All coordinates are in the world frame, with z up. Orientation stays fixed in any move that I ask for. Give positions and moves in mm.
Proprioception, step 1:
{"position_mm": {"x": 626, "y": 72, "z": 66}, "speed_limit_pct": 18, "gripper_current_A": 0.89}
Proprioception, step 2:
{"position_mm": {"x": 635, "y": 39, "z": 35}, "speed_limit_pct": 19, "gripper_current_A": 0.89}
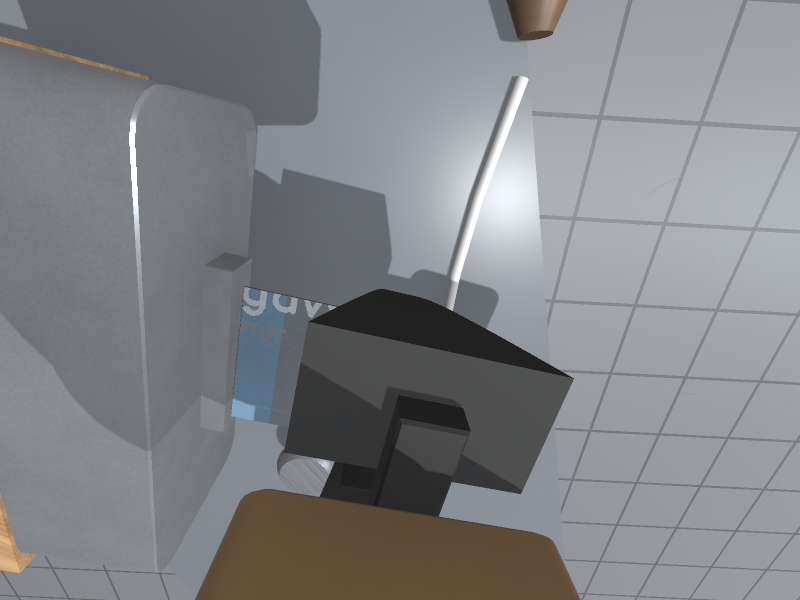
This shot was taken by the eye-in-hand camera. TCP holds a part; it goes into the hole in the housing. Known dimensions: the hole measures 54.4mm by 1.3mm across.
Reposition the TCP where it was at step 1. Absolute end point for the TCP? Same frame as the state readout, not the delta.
{"x": 626, "y": 72, "z": 66}

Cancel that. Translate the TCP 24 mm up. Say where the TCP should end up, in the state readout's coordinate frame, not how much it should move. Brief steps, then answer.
Now at {"x": 635, "y": 39, "z": 35}
Move by {"x": 0, "y": 0, "z": 24}
x: 635 + 0 = 635
y: 39 + 0 = 39
z: 35 + 24 = 59
So: {"x": 635, "y": 39, "z": 59}

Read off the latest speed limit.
19%
